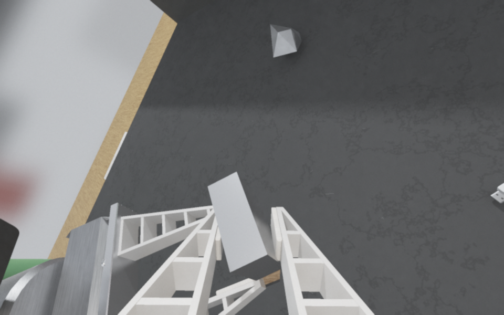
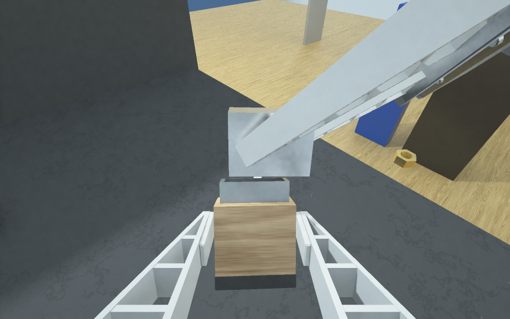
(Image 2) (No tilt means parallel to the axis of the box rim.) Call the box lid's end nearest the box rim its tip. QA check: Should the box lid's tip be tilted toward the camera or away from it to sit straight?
The tip should be tilted 15° toward the camera.
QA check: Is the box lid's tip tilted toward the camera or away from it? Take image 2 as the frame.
The tip is tilted 15° away from the camera.
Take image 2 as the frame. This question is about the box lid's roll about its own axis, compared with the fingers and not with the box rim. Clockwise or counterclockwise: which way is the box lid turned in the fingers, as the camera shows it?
counterclockwise
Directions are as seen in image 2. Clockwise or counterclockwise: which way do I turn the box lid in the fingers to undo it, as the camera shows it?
clockwise
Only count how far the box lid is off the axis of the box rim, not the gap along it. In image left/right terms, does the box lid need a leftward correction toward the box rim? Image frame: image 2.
Yes
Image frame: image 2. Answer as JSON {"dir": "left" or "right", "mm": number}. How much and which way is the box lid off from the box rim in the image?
{"dir": "right", "mm": 6.3}
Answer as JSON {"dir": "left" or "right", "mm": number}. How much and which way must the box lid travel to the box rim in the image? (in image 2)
{"dir": "left", "mm": 6.3}
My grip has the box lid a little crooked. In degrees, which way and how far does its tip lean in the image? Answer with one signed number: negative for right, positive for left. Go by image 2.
2°
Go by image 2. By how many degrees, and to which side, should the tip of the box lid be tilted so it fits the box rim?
2° to the right
